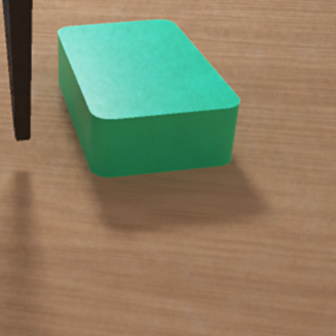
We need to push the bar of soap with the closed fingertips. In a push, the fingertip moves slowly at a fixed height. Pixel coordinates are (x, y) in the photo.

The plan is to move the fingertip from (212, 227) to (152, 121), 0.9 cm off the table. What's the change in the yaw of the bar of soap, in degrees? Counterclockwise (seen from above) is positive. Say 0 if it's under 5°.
0

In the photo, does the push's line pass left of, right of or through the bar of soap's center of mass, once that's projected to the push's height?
Through it

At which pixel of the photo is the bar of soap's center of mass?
(136, 88)
